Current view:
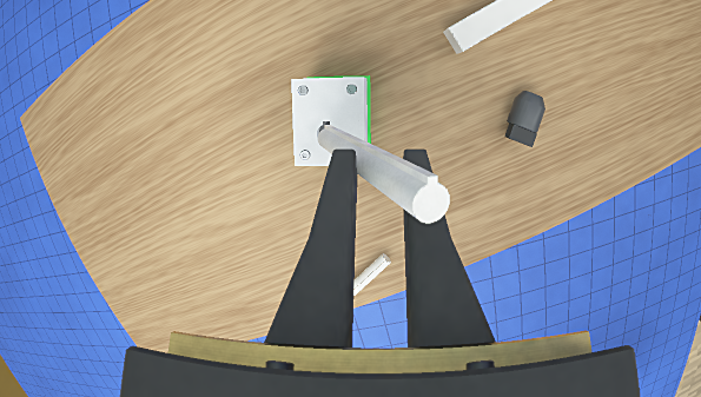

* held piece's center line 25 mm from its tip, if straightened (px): (317, 148)
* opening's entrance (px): (326, 134)

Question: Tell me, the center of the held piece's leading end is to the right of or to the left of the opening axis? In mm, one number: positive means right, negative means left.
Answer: 3.9
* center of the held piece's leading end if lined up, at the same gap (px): (317, 142)
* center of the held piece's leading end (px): (327, 138)

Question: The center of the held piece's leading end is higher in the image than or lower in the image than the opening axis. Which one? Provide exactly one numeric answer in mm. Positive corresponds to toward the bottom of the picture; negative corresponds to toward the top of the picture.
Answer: -1.7

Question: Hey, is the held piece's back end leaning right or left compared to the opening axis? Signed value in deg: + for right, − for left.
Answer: 21

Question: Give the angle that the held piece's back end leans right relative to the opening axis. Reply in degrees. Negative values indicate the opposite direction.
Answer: 21
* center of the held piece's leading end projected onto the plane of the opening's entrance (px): (334, 130)
